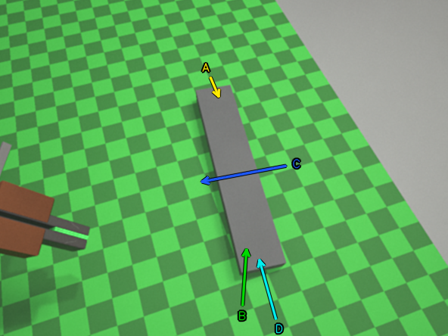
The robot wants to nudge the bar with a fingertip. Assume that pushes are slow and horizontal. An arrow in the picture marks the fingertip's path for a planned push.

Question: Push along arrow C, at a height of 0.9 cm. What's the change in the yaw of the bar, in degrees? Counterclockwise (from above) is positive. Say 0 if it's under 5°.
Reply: -20
